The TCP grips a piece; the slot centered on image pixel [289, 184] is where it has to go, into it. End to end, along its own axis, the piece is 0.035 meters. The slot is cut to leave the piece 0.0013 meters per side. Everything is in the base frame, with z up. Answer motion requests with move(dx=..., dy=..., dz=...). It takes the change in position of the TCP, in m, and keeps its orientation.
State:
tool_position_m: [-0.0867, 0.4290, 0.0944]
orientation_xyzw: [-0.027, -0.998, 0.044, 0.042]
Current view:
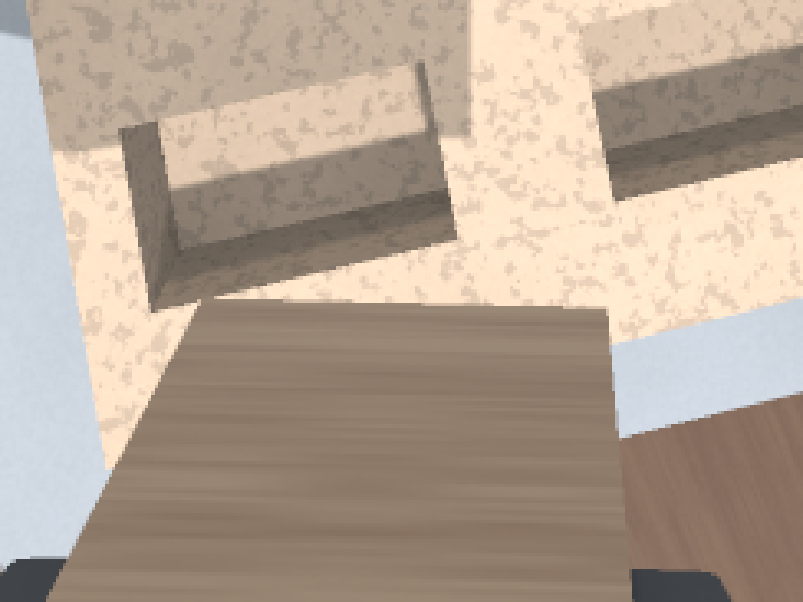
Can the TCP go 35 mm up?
move(dx=0.0000, dy=0.0000, dz=0.0350)
